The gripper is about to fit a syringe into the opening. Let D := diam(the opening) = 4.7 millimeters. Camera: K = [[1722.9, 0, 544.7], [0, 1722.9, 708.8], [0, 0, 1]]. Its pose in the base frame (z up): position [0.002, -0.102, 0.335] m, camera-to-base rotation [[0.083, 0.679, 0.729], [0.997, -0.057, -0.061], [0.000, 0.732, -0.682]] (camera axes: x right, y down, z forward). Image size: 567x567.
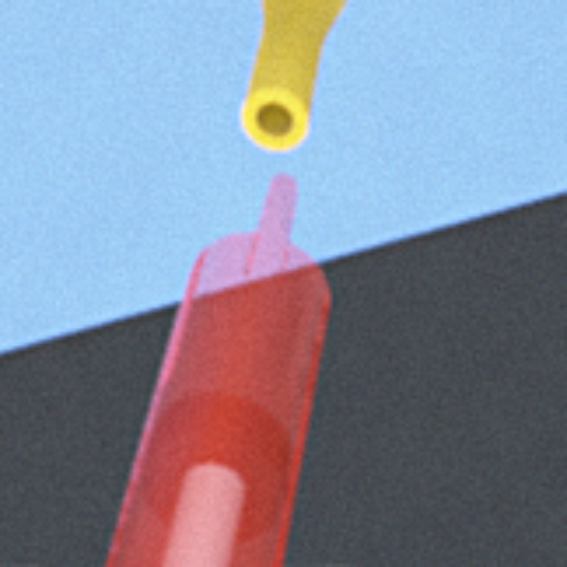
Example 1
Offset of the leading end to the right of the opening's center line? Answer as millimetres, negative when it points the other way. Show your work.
Leading end at x=284, y=186, opening at x=274, y=120
Gap along the axis ≈ 16.1 mm
Pushed straight in, it lands at x=298, y=116
Its miss has a component of 22.1 px right
Scale that way ≈ 8.45 px/mm
Offset = 22.1 / 8.45 = 2.6 mm
Answer: 2.6
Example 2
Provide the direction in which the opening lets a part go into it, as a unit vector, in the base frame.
[0.00, 0.00, -1.00]
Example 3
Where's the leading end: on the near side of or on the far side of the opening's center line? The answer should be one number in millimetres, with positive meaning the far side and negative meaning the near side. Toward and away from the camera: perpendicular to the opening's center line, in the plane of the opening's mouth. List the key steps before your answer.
Leading end at x=284, y=186, opening at x=274, y=120
Gap along the axis ≈ 16.1 mm
Pushed straight in, it lands at x=298, y=116
Its miss has a component of 9.8 px to the near side
Scale that way ≈ 7.52 px/mm
Offset = 9.8 / 7.52 = 1.3 mm
Answer: -1.3
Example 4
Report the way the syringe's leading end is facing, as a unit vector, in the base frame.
[0.01, 0.02, -1.00]
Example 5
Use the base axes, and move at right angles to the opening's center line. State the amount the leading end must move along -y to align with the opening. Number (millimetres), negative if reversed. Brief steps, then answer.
Move right ≈ -2.6 mm, along [0.37, 0.93, 0.00]
Move to the far side ≈ 1.3 mm, along [0.93, -0.37, 0.00]
y: -2.6 × 0.93 + 1.3 × -0.37 = -2.9 mm
Answer: 2.9
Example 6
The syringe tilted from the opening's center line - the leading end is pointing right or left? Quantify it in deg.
right, 1 degree
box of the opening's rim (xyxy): [255, 102, 294, 137]
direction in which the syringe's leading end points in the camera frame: [0.02, -0.73, 0.69]
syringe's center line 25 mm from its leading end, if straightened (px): x=259, y=311
